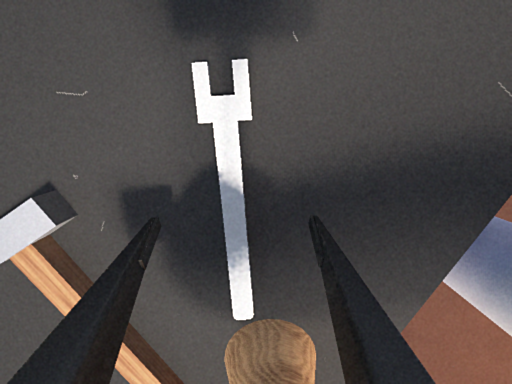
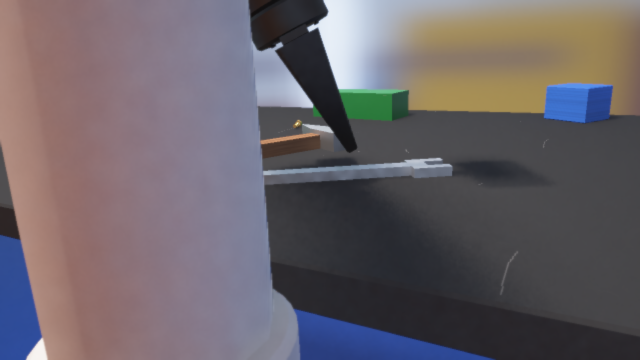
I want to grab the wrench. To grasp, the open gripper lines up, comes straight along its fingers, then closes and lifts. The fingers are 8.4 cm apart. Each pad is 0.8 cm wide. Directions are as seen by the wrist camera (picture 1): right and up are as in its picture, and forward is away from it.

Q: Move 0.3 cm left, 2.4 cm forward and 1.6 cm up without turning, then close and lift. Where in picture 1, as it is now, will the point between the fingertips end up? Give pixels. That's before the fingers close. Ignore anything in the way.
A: [233, 192]

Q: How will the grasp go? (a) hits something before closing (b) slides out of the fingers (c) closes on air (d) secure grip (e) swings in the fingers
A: d

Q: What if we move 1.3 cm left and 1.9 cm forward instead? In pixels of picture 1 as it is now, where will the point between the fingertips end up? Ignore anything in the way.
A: [216, 217]

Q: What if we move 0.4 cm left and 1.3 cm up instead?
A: [228, 197]

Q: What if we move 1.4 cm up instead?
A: [235, 196]

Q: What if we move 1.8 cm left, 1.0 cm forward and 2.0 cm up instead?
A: [206, 185]

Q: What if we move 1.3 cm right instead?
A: [258, 220]

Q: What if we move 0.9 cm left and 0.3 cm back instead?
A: [218, 221]
